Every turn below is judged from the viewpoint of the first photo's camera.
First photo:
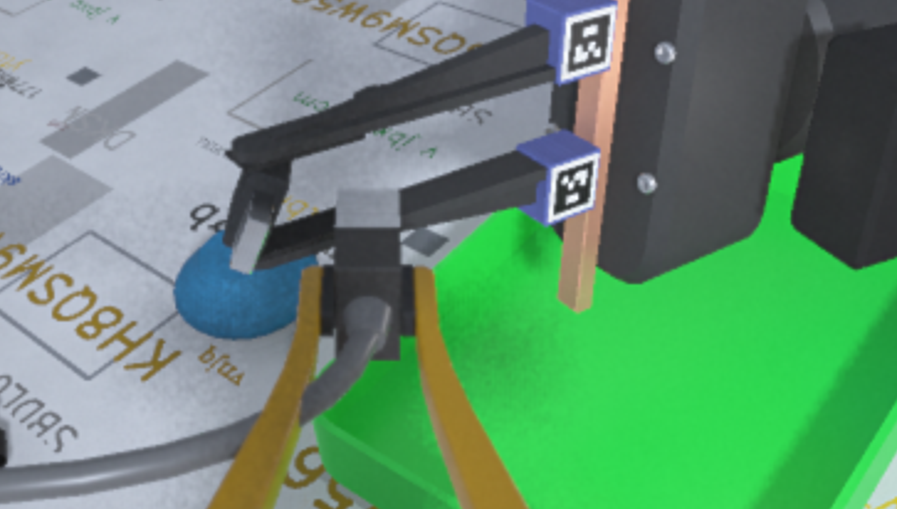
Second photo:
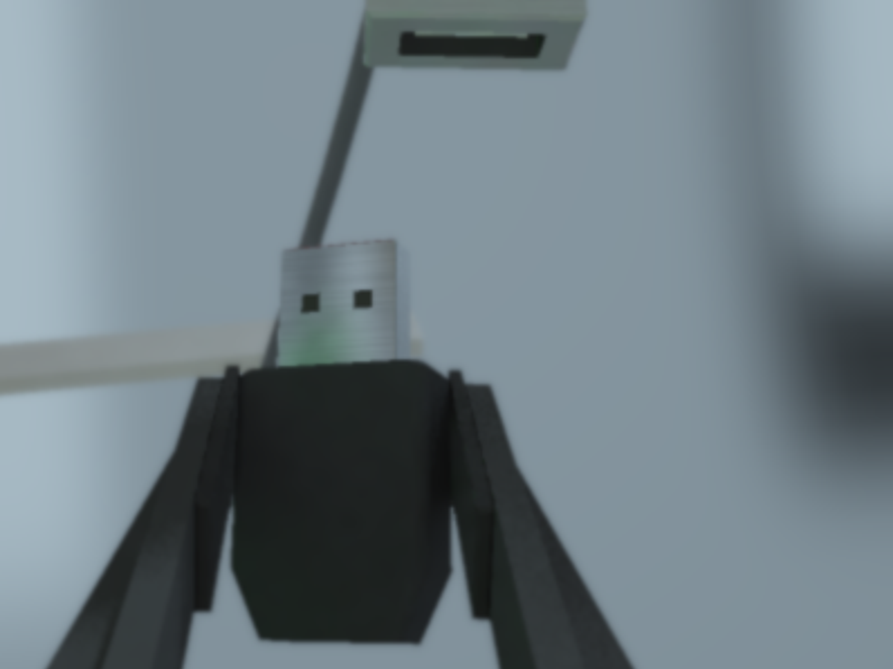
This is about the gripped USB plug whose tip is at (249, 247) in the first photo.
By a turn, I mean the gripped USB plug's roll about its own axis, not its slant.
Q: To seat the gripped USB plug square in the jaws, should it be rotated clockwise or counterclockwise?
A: Counterclockwise
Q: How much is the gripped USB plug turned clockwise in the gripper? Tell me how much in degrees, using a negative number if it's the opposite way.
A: 21
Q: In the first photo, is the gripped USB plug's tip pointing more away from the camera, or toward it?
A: Toward
